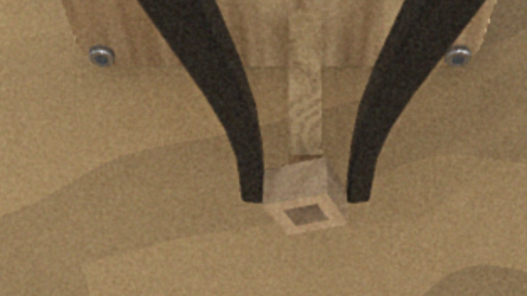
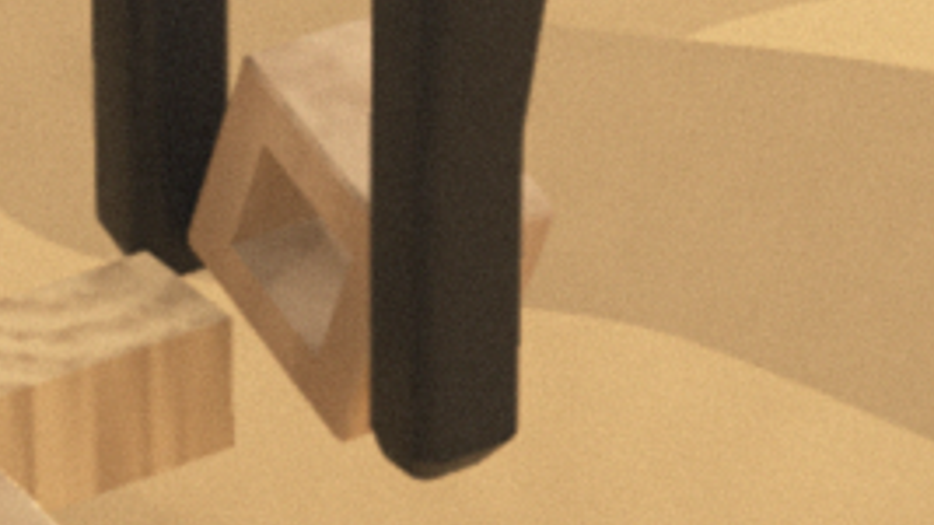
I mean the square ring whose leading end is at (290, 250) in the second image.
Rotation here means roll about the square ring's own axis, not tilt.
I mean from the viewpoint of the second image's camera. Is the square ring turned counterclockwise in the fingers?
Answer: No

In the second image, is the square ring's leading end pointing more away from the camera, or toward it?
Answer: Toward
